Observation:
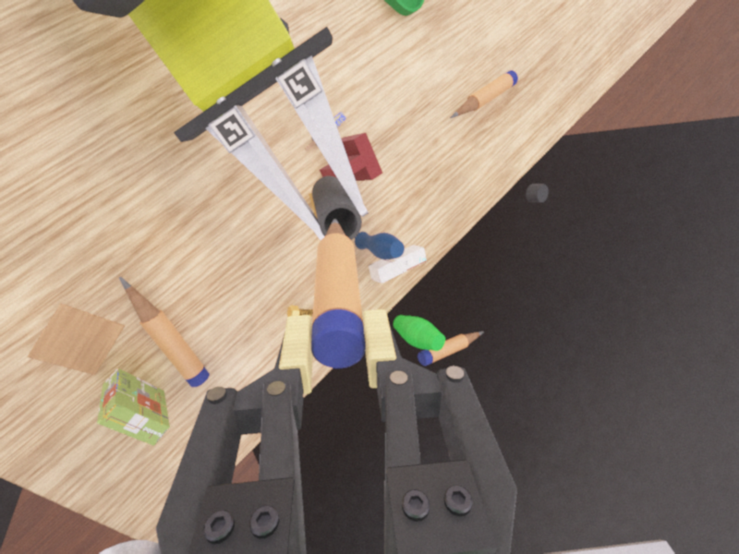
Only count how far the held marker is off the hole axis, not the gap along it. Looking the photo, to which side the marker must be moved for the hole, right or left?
Right
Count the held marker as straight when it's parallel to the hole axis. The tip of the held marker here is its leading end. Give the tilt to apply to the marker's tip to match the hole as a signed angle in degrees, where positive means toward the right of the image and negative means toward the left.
-7°
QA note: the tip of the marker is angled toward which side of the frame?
Right
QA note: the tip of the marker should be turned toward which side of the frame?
Left
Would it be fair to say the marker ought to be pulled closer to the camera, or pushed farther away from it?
pushed
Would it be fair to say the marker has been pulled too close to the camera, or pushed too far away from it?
pulled
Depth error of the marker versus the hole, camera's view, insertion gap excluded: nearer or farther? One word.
nearer
